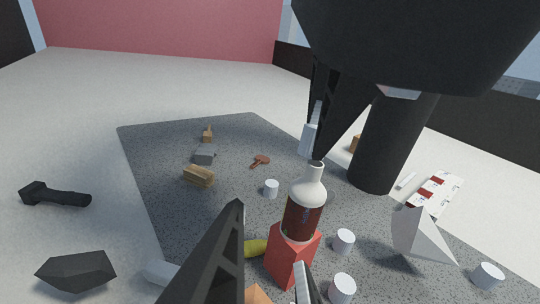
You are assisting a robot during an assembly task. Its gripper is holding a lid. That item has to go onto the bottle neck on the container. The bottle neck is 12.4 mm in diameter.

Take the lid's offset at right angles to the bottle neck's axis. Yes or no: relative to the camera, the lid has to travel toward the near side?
Yes
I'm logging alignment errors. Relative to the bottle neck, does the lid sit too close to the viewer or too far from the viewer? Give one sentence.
It sits too far from the viewer.
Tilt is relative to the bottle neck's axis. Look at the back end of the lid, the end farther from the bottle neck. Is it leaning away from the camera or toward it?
Away
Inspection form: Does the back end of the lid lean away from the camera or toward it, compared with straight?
The back end leans 12° away from the camera.
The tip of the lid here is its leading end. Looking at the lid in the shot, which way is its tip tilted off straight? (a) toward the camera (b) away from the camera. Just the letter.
a
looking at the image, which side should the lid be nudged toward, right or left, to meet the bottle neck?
right
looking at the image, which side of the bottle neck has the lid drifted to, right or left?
left
